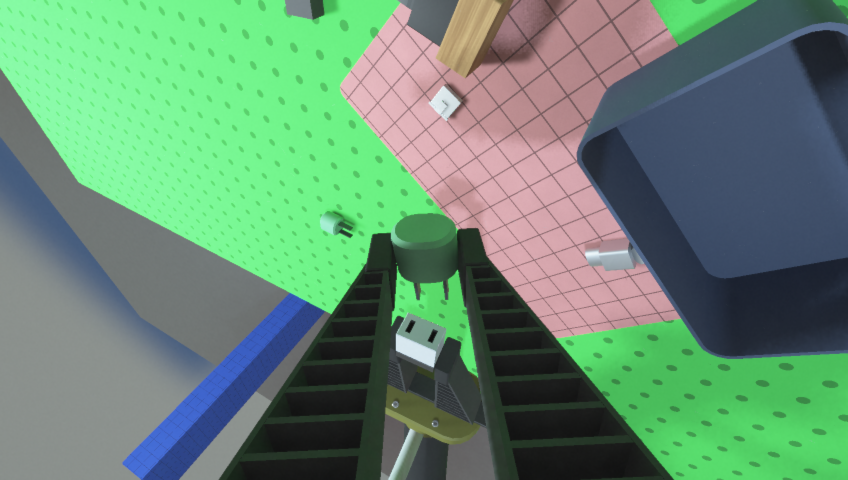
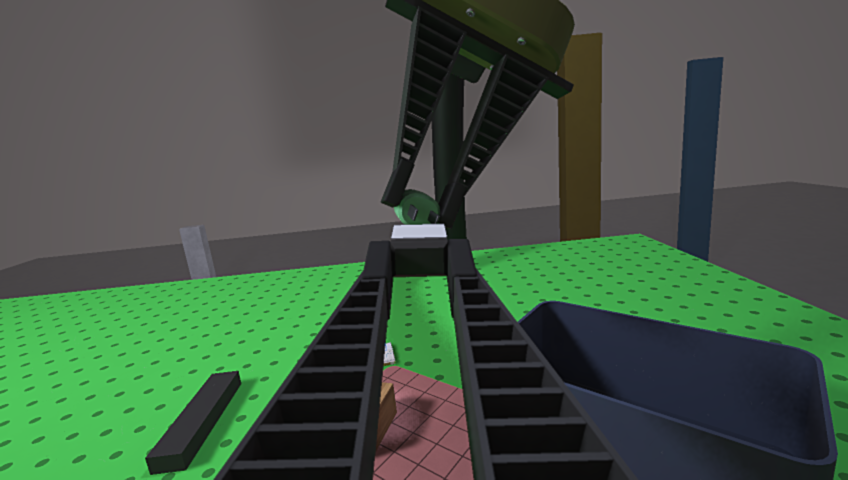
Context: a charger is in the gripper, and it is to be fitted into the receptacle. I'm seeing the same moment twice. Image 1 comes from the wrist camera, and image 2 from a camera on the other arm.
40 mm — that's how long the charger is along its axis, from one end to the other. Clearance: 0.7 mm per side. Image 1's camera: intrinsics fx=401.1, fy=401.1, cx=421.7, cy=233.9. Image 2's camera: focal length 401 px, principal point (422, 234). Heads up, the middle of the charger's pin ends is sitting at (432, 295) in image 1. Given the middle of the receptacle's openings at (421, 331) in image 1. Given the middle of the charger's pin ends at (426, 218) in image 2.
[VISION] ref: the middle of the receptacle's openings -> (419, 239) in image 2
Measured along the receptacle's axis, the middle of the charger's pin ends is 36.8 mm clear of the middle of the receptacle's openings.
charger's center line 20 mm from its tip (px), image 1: (428, 263)
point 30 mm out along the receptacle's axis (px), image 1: (424, 300)
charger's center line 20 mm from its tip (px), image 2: (419, 211)
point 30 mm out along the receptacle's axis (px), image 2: (419, 222)
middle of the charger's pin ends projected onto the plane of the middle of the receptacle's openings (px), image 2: (428, 239)
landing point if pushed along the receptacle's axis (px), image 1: (428, 334)
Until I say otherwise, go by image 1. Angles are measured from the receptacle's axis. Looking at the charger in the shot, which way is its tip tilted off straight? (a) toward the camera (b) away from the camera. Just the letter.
a
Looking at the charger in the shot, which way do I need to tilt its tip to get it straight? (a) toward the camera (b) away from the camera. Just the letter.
b
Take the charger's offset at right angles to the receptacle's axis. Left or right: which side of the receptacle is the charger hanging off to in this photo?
right
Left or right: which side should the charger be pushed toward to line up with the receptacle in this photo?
left
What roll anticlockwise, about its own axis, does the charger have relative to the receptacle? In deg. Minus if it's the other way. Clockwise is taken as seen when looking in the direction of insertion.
20
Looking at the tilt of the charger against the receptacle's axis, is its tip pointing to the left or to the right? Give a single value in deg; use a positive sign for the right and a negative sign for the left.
10
